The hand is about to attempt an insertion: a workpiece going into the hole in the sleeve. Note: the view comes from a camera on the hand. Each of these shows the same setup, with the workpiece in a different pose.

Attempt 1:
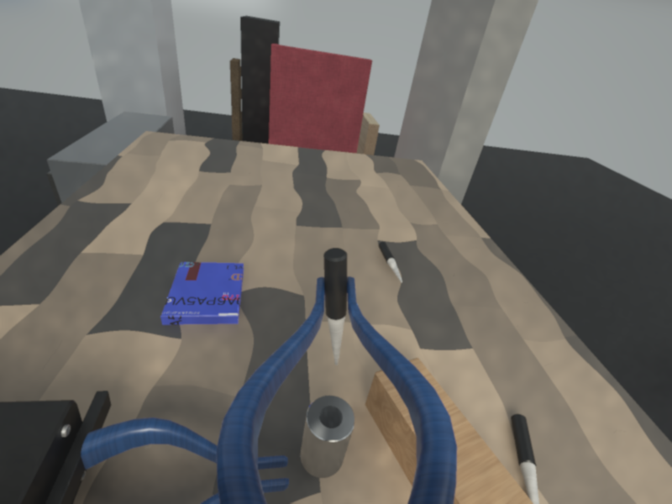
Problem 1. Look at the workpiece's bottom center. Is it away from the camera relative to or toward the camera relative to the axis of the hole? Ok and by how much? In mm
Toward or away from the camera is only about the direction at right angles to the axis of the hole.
15 mm away

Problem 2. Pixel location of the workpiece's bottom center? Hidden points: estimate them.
[336, 363]

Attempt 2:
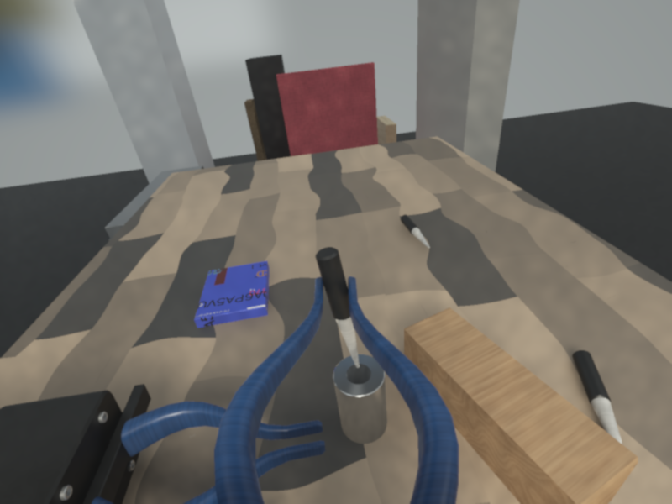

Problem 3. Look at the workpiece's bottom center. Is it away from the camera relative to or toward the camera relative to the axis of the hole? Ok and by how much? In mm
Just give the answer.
5 mm away

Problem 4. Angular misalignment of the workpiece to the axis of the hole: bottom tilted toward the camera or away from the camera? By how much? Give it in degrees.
2° toward

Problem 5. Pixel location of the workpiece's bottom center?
[357, 366]

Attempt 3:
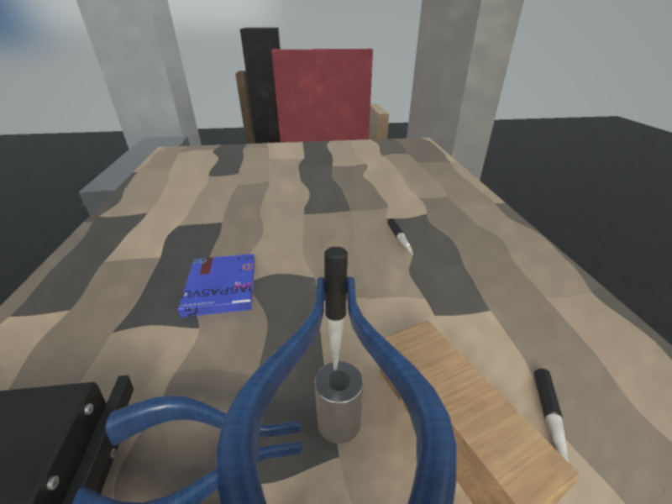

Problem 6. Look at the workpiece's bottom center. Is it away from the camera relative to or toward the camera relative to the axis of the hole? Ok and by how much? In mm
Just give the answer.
1 mm toward

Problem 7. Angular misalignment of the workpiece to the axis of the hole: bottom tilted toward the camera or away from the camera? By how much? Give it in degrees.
5° toward

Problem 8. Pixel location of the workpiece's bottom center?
[335, 368]

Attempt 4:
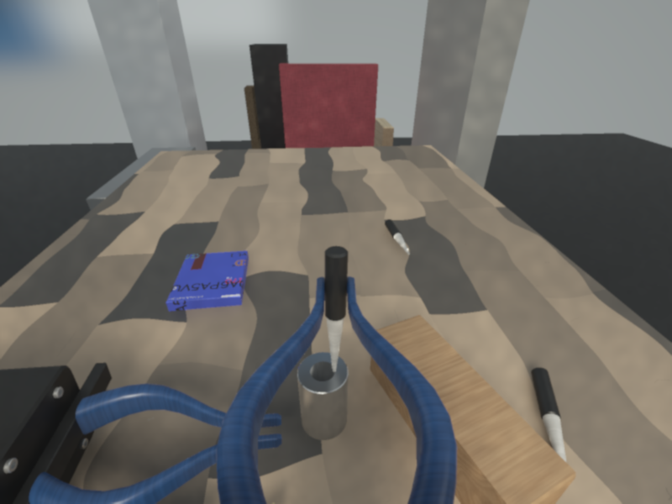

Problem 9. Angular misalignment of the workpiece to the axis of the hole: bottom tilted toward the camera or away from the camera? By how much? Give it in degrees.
4° toward

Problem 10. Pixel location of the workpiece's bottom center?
[334, 370]

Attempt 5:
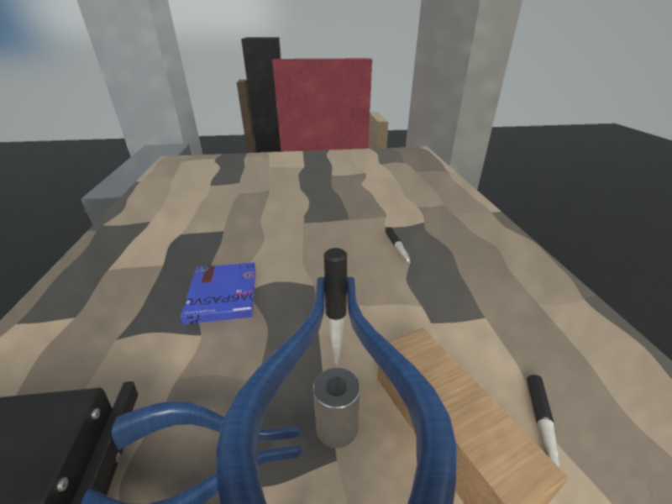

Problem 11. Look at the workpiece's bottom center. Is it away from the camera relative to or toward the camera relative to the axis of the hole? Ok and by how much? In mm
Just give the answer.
0 mm

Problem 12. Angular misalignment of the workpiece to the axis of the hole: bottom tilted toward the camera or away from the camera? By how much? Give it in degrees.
0°

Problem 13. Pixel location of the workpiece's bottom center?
[336, 363]

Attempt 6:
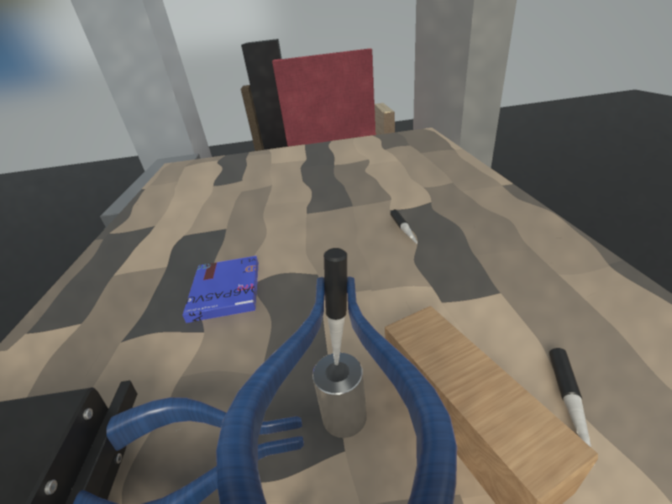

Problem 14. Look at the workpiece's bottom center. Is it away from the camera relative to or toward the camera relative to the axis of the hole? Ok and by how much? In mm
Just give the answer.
4 mm away

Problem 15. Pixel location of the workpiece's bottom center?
[336, 363]

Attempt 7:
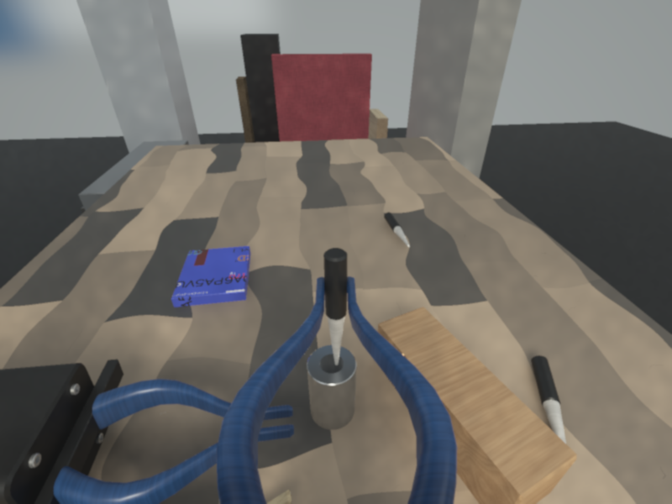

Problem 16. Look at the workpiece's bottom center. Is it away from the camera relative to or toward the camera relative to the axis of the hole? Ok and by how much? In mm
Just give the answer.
1 mm toward

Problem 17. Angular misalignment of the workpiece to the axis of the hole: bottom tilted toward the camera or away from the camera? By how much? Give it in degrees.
0°

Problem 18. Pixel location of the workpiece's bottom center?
[336, 363]

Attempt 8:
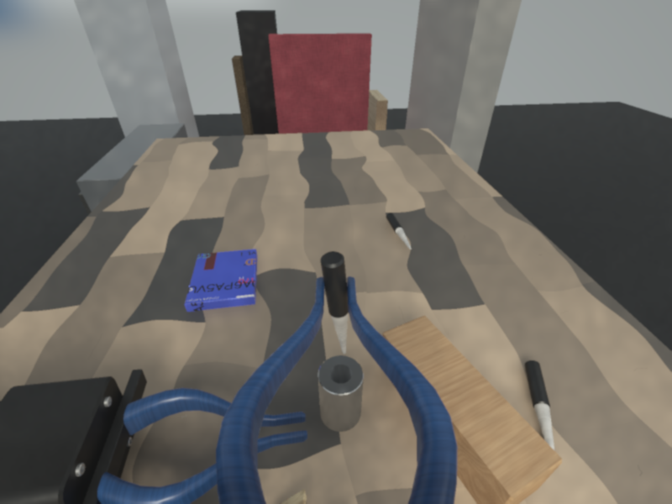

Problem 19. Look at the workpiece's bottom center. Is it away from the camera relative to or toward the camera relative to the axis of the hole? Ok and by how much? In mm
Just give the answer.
1 mm away

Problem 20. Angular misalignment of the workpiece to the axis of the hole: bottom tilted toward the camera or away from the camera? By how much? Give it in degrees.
5° away

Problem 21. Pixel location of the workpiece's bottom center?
[344, 352]
